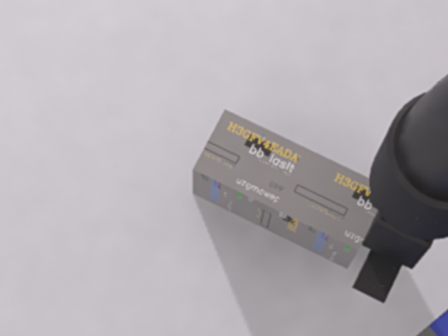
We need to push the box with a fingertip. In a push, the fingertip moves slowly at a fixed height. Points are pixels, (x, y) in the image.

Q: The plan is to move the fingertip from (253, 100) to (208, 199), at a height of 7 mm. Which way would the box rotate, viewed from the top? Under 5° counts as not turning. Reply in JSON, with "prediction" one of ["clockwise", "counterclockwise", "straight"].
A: {"prediction": "counterclockwise"}
